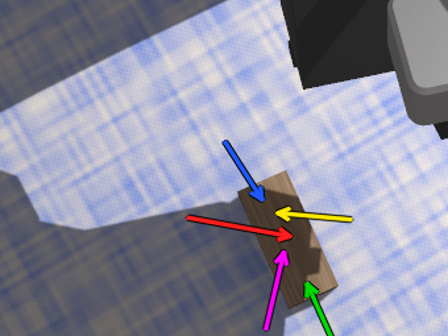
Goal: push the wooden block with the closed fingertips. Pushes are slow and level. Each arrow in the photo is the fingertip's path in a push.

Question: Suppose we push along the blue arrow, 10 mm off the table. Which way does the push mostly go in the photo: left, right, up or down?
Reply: down

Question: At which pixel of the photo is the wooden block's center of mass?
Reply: (287, 239)

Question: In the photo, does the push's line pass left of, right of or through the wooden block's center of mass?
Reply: Through it

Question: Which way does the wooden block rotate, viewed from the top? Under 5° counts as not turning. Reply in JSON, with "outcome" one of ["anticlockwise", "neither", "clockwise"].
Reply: {"outcome": "neither"}
